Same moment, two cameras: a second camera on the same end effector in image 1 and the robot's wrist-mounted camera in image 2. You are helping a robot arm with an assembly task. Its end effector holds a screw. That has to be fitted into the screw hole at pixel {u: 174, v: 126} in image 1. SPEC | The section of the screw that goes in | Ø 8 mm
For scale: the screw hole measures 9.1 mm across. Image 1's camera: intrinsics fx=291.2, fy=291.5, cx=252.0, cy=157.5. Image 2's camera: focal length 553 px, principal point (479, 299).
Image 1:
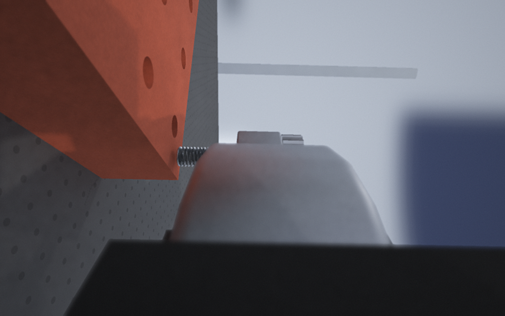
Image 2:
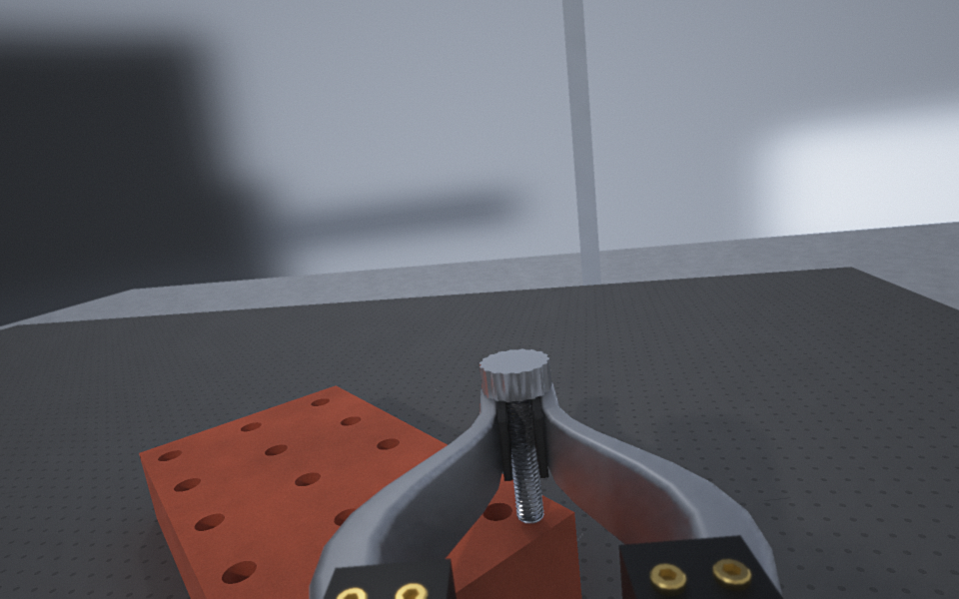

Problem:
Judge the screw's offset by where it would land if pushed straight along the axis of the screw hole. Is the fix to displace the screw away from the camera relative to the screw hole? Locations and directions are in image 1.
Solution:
Yes
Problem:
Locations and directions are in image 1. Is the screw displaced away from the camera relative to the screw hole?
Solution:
No
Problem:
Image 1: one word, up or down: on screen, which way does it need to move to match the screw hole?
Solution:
up
